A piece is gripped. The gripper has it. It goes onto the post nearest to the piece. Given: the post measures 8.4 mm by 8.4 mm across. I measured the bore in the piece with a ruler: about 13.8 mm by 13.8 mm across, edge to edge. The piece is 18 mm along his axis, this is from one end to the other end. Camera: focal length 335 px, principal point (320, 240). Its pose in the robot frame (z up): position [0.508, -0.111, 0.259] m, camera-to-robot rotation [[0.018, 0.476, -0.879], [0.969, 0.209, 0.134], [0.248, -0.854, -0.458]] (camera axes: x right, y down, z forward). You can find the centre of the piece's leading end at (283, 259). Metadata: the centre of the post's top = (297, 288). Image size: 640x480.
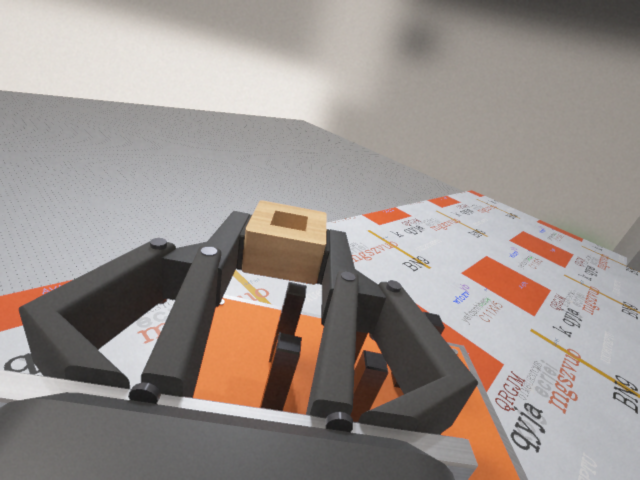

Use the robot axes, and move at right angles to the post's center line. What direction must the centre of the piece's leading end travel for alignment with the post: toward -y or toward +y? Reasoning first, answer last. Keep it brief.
Move to the right ≈ 8.7 mm, along [0.08, 1.00, 0.00]
Move away from the viewer ≈ -2.2 mm, along [-1.00, 0.08, 0.00]
y: 8.7 × 1.0 + -2.2 × 0.08 = 8.5 mm
Answer: +y
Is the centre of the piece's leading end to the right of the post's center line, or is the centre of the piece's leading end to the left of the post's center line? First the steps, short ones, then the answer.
Bottom at (283, 259), post at (297, 288)
Gap along the axis ≈ 11.0 mm
Pushed straight on, it lands at (278, 280)
Its miss has a component of 20.2 px to the left
Scale that way ≈ 2.32 px/mm
Offset = 20.2 / 2.32 = 8.7 mm
Answer: left
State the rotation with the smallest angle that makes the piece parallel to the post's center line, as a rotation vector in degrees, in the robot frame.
[-3, 0, 0]
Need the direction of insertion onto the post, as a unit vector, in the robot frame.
[0.00, 0.00, -1.00]
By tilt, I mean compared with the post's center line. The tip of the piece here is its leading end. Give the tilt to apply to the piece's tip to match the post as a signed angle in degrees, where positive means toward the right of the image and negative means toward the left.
-3°
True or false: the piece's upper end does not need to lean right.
false
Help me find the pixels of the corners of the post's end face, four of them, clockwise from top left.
(289, 281), (305, 285), (304, 295), (288, 291)
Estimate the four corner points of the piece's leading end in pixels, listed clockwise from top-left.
(255, 237), (318, 248), (316, 286), (240, 272)
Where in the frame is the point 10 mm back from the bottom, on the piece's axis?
(286, 238)
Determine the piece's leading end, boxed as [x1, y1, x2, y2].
[240, 237, 318, 286]
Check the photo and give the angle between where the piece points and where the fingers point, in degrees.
90 degrees
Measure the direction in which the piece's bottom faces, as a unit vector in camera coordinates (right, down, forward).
[-0.19, 0.86, 0.47]
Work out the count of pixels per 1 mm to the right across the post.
2.3
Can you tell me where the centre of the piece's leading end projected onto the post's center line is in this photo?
(303, 267)
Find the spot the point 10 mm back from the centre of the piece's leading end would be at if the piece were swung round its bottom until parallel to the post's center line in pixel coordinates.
(288, 239)
